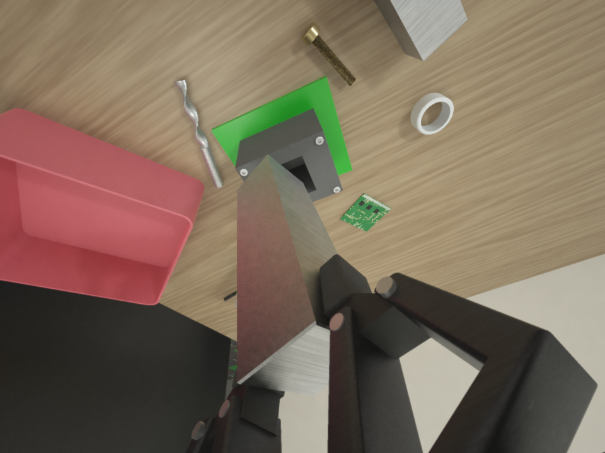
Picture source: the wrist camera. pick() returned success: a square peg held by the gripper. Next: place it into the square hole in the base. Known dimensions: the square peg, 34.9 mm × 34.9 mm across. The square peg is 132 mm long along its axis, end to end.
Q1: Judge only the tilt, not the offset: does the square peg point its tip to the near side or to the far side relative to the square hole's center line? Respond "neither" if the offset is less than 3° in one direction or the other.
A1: far side

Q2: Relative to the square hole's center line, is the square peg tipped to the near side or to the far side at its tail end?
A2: near side

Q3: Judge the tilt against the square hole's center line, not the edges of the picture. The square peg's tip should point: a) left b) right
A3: b

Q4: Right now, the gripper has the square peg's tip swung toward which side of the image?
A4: Left

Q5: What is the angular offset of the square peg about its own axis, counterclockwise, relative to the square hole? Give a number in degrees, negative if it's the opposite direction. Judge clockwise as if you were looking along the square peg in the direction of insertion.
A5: 23

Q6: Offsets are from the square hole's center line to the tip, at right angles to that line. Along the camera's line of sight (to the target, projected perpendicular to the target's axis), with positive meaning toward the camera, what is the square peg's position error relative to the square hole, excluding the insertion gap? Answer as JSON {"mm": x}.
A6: {"mm": 18.4}

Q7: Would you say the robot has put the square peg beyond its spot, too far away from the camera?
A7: No

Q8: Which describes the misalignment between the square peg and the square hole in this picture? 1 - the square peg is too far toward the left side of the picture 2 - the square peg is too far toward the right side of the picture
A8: 1

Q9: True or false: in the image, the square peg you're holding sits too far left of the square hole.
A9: True

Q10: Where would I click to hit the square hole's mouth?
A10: (290, 181)

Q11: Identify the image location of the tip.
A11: (270, 186)

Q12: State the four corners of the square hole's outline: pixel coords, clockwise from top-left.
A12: (261, 172), (301, 155), (316, 189), (279, 204)

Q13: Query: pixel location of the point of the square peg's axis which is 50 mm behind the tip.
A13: (279, 223)

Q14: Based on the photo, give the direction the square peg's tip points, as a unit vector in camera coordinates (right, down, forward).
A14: [-0.21, -0.57, 0.79]

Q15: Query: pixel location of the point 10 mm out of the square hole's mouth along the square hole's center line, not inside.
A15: (290, 187)

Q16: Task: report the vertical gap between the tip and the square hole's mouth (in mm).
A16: 32.8 mm

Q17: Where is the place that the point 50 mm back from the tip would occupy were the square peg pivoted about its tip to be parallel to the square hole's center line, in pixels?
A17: (272, 232)
